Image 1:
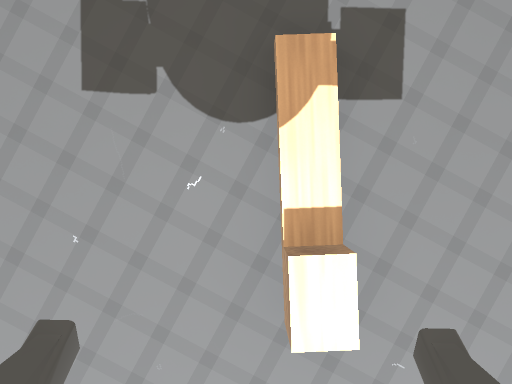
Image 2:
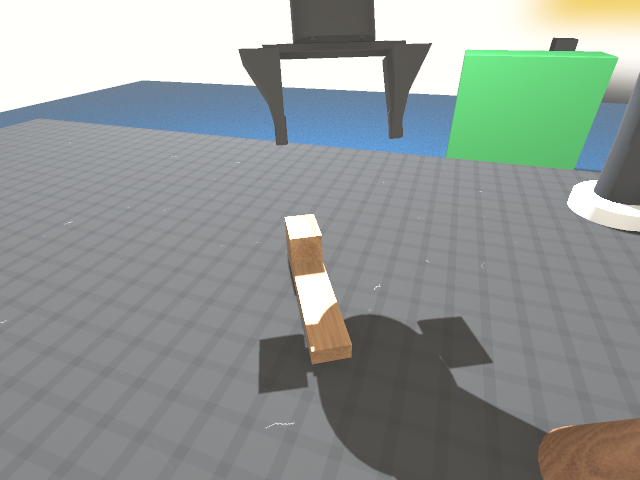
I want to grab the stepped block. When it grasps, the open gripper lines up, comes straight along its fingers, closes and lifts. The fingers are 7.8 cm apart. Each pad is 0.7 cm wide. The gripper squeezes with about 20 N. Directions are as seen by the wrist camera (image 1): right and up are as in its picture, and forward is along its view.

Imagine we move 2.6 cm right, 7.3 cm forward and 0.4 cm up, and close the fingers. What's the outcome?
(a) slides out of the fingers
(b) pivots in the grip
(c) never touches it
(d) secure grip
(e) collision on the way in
c
